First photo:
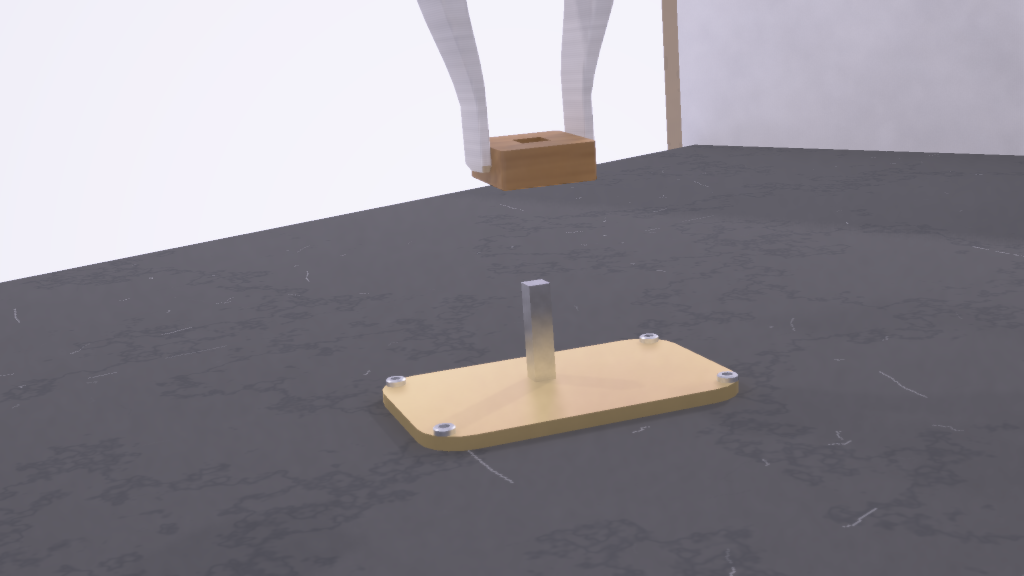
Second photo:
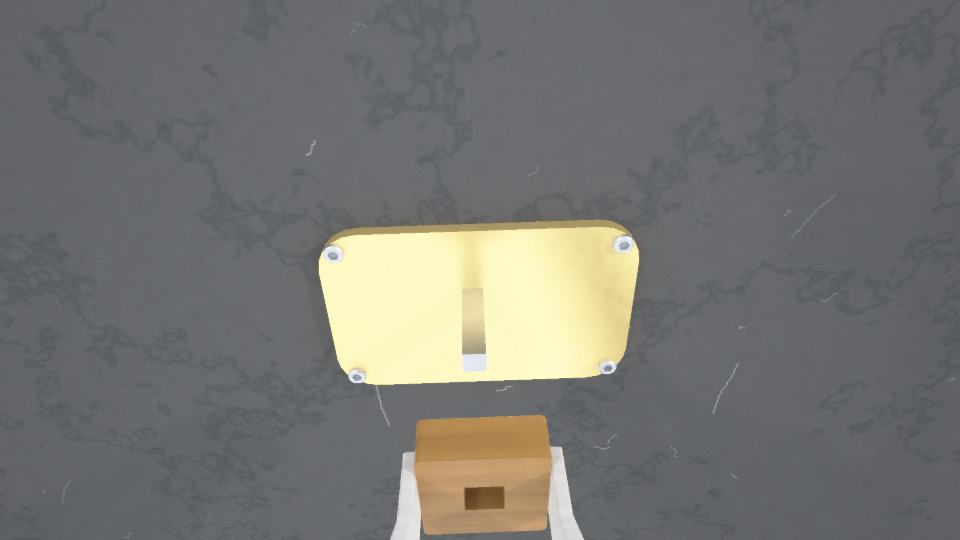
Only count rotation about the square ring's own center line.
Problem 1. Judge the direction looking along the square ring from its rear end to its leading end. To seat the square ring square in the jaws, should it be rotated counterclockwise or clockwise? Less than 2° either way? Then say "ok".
ok
